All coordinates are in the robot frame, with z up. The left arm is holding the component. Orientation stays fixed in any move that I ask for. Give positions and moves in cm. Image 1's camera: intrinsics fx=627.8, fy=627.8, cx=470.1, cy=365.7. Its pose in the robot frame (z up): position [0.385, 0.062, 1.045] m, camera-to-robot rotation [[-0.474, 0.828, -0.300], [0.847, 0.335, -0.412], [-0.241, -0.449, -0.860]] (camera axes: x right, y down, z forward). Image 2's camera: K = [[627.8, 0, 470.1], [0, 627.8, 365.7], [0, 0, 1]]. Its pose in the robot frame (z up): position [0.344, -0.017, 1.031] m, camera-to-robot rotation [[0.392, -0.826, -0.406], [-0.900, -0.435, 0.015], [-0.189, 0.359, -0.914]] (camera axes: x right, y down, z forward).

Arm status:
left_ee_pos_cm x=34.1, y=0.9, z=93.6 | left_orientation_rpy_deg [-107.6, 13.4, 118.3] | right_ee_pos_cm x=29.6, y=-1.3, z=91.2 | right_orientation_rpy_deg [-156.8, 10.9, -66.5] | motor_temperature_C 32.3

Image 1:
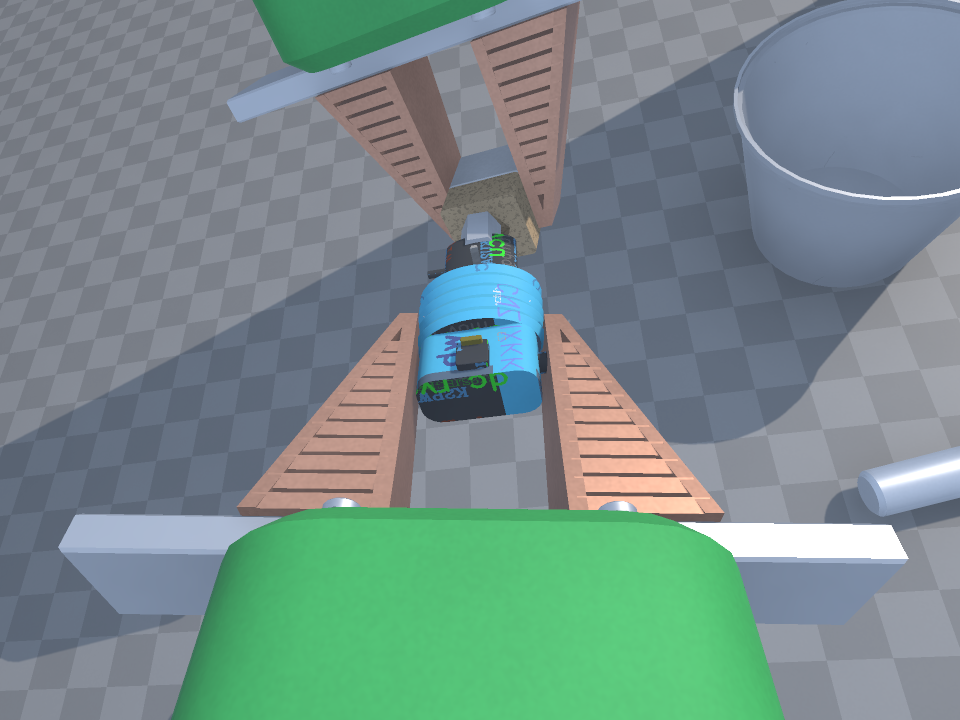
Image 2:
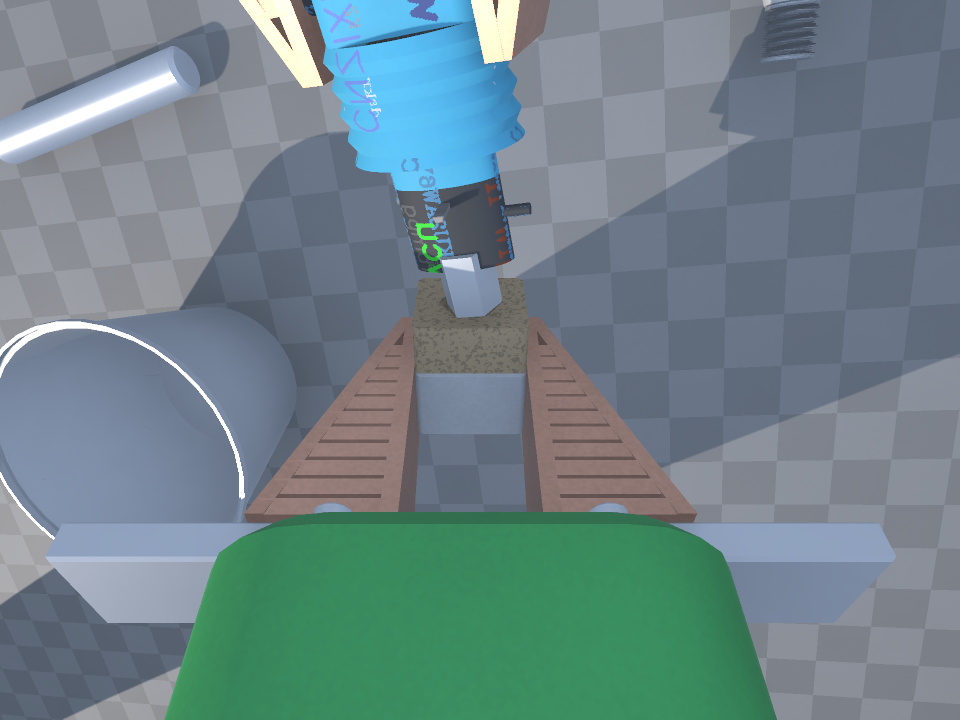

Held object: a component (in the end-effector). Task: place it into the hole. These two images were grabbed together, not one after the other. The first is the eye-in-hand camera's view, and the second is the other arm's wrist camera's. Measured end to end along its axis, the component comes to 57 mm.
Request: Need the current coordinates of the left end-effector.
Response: x=34.1, y=0.9, z=93.6

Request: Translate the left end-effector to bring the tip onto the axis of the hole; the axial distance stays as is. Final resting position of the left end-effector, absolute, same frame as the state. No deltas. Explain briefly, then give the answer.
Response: Now at x=34.1, y=0.9, z=93.6
Move by x=0.0, y=0.1, z=-0.2
x: 34.1 + 0.0 = 34.1
y: 0.9 + 0.1 = 1.0
z: 93.6 - 0.2 = 93.4
So: x=34.1, y=1.0, z=93.4
